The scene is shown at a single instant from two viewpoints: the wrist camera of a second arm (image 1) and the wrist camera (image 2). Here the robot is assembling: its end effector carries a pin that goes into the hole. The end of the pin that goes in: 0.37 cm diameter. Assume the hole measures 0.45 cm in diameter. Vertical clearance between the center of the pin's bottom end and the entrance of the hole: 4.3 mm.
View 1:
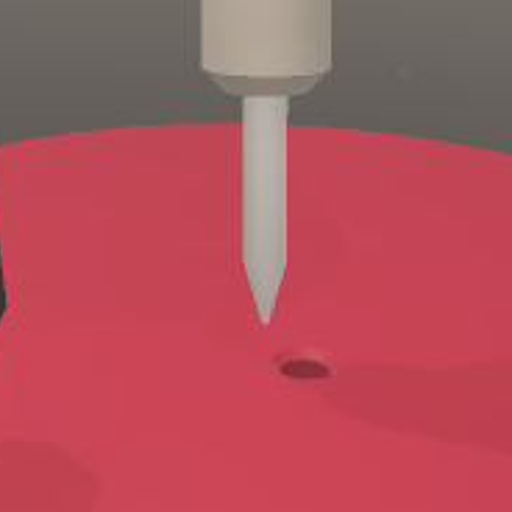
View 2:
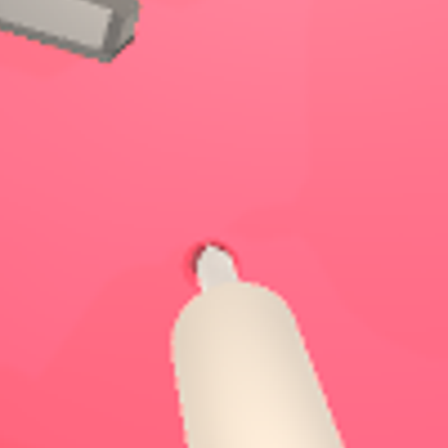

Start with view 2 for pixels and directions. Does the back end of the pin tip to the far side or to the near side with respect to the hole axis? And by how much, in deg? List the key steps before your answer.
Tip at (209, 247)
30 mm back along its center line: (244, 376)
If it were straight, that would be at (191, 380)
The difference has a component of 8.2 px to the near side
At about 10.84 px/mm, that's 8.2 / 10.84 = 0.8 mm
Its back end leans asin(0.8 / 30) = 2° that way, so its tip points to the far side
Final answer: Near side, 2 degrees

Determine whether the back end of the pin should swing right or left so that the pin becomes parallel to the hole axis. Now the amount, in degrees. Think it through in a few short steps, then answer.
Tip at (209, 247)
30 mm back along its center line: (244, 376)
If it were straight, that would be at (191, 380)
The difference has a component of 52.6 px right
At about 12.07 px/mm, that's 52.6 / 12.07 = 4.4 mm
Its back end leans asin(4.4 / 30) = 8° that way, so its tip points left
Final answer: Left, 8 degrees

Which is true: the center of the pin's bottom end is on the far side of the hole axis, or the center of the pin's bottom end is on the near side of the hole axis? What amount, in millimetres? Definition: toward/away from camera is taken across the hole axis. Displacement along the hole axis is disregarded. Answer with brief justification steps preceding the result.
View 2: tip at (209, 247), hole at (211, 266)
View 1: tip at (265, 322), hole at (305, 362)
Let g be the gap along the axis, d the offset away from view 2's camera, and s the offset to the right in view 2
s ≈ -0.5 mm
In view 2 it looks -2.0 mm out along the axis: 0.38 g + 0.92 d = -2.0
In view 1 it looks 3.3 mm out along the axis: 0.88 g + 0.07 d + 0.46 s = 3.3
Solving: g = 4.3 mm, d = -4.0 mm
Final answer: Near side, 4.0 mm
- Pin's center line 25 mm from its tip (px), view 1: (266, 42)
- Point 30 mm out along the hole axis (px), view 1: (324, 42)
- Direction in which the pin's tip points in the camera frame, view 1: [-0.02, 0.99, 0.14]
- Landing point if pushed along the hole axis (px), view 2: (211, 232)
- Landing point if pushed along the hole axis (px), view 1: (263, 365)
